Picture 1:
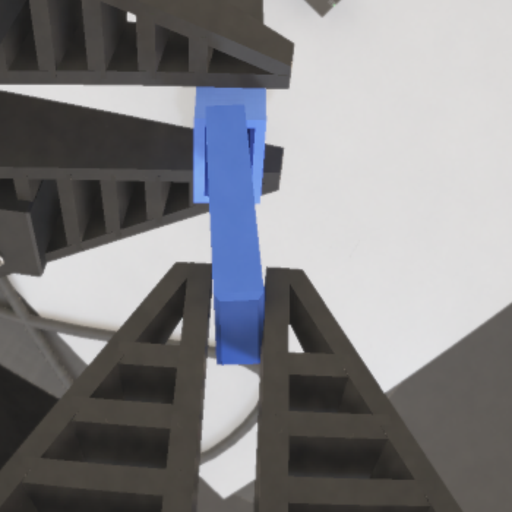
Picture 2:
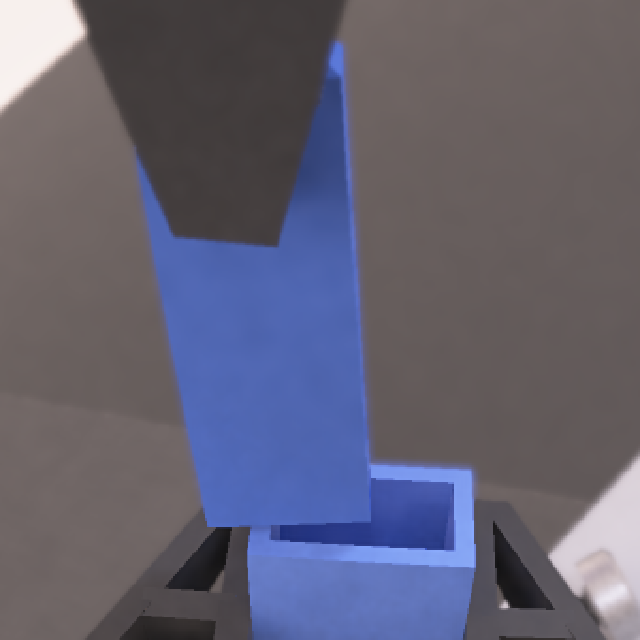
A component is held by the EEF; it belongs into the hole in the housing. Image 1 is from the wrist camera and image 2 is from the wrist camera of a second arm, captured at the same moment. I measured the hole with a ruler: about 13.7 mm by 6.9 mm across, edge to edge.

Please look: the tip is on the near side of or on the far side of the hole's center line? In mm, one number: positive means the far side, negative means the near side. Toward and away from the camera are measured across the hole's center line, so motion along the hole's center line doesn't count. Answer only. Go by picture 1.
-5.5

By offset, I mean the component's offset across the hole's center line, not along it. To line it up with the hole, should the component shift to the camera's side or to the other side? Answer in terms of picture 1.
the other side

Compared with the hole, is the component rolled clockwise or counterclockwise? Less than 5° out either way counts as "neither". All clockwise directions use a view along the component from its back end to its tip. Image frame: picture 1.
neither

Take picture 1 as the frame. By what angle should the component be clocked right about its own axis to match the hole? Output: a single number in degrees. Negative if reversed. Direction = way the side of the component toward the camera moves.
2

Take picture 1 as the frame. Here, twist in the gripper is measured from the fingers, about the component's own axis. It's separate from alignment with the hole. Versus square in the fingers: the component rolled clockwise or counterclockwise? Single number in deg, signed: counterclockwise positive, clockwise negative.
3

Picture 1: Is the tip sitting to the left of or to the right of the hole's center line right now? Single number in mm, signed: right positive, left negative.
-0.5

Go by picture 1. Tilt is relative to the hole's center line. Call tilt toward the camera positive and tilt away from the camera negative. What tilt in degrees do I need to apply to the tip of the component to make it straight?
+5°

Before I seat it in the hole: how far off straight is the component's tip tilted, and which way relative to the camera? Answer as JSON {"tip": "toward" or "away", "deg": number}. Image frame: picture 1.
{"tip": "away", "deg": 5}

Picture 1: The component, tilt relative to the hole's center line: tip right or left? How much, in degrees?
left, 3°

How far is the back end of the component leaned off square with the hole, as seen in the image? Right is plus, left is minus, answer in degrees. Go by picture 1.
3°
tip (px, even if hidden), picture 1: (225, 138)
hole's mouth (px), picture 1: (228, 163)
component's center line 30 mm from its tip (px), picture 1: (237, 299)
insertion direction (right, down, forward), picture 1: [-0.01, -0.73, 0.68]
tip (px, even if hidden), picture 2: (291, 505)
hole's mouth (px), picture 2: (364, 510)
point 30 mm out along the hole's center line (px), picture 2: (383, 160)
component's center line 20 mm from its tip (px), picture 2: (261, 279)
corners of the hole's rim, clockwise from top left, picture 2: (278, 473), (453, 482), (454, 550), (269, 540)
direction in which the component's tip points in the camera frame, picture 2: [0.04, 0.77, 0.63]
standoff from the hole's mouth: 0.8 mm
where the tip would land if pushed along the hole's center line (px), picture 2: (291, 512)
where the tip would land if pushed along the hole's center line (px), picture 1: (225, 134)

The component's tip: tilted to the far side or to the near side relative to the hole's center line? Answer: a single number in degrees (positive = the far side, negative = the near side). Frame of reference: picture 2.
-4

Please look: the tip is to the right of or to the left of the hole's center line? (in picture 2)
left

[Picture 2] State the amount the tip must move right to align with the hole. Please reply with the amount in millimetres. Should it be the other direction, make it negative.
5.5
